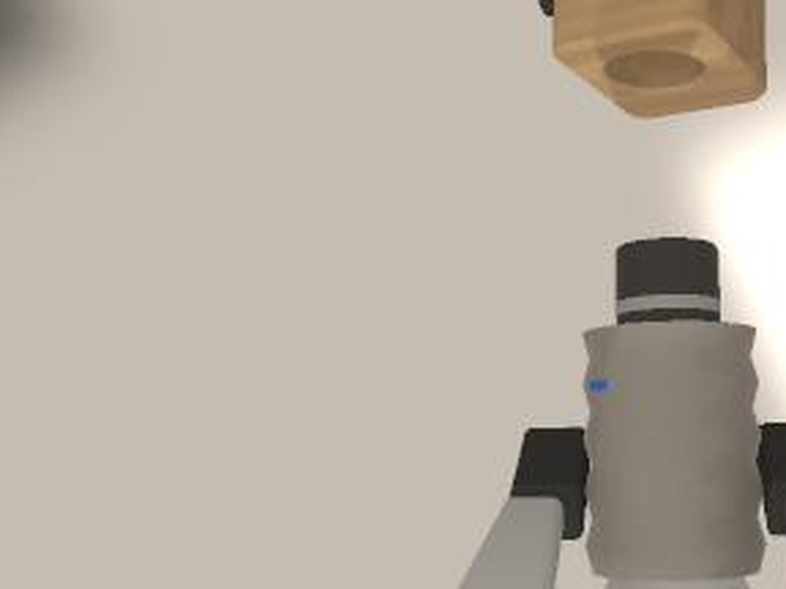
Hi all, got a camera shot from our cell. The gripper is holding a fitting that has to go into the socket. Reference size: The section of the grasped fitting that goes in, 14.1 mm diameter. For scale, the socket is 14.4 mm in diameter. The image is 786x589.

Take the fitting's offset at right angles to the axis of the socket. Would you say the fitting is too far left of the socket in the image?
No
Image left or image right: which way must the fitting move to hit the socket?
Image left
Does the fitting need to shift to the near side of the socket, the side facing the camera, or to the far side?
far
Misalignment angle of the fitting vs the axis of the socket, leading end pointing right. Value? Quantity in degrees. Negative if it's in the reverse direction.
-2
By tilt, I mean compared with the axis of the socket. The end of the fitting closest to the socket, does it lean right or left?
It leans left.
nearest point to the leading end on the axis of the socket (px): (653, 251)
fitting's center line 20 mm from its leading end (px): (670, 394)
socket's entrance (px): (654, 72)
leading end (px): (666, 248)
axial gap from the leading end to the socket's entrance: 26.3 mm
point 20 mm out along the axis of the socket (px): (653, 207)
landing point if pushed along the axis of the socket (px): (666, 67)
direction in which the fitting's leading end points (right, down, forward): [-0.02, -0.98, 0.17]
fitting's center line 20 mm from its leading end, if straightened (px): (665, 394)
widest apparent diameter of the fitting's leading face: 98 px
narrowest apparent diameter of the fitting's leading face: 20 px
